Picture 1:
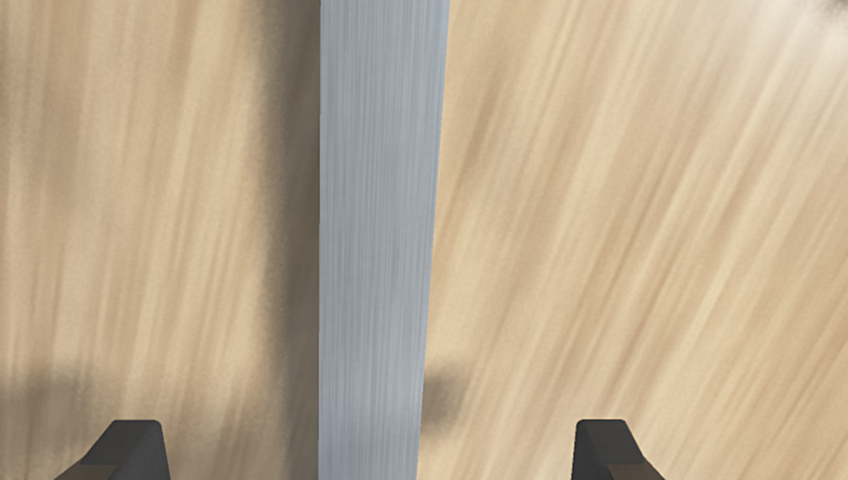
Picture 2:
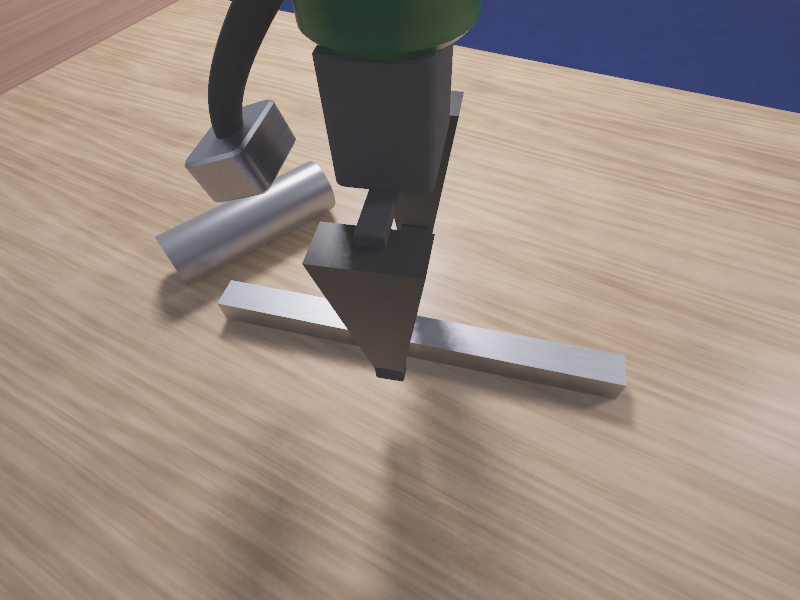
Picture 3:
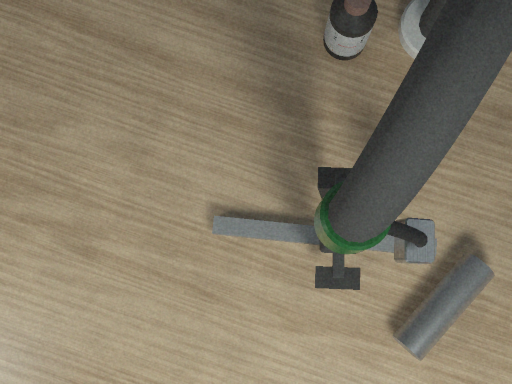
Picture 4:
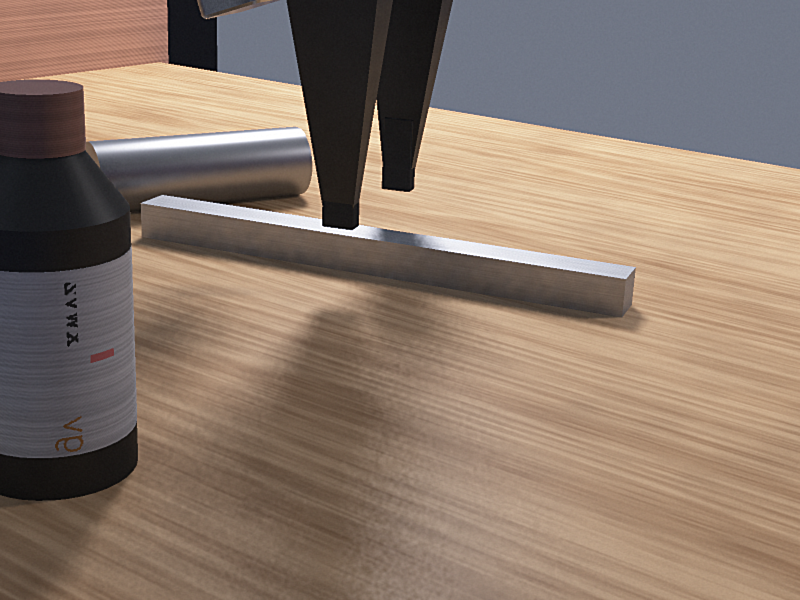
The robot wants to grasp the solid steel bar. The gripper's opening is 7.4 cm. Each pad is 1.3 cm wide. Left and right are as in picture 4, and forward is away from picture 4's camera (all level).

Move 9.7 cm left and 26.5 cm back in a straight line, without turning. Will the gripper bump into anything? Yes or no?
Yes
